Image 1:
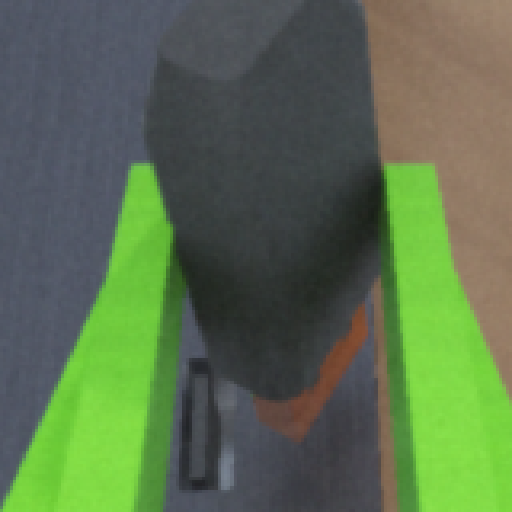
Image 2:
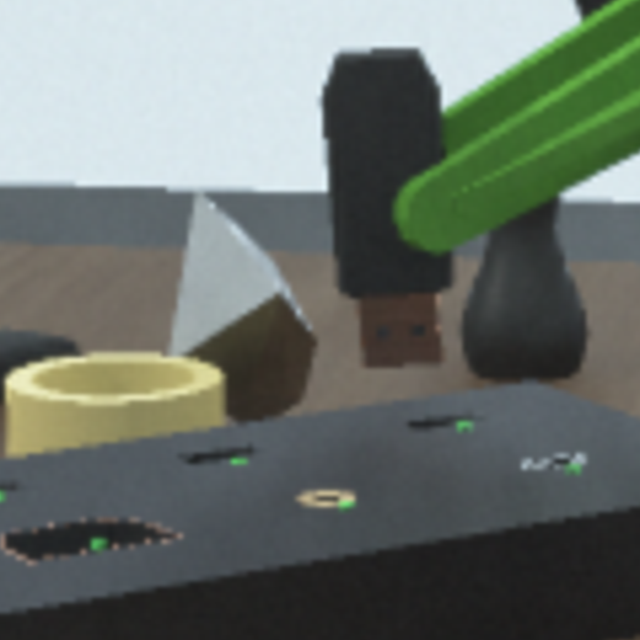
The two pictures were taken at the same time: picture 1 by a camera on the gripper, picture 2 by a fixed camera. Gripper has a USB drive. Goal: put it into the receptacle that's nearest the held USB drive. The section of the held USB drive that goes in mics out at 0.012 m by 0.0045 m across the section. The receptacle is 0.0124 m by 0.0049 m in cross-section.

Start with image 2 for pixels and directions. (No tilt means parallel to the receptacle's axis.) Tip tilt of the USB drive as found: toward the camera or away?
As found, the tip is tilted 4.4° away from the camera.
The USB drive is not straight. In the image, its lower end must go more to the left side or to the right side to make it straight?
left
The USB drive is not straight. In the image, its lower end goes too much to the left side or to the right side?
right
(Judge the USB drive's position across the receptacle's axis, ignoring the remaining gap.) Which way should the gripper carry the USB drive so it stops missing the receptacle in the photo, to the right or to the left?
It should carry it to the right.
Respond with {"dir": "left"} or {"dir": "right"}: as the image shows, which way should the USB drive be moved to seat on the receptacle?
{"dir": "right"}
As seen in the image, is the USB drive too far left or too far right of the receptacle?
Too far left
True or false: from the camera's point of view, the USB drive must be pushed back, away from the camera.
False
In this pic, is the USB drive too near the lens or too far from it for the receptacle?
Too far
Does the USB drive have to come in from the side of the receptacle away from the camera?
Yes
